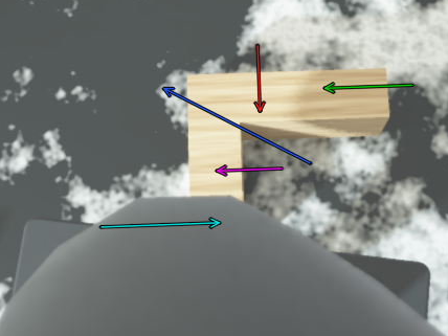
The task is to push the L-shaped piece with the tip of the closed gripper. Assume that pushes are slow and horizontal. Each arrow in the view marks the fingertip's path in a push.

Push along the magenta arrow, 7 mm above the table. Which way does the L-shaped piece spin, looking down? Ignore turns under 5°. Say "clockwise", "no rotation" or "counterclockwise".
clockwise
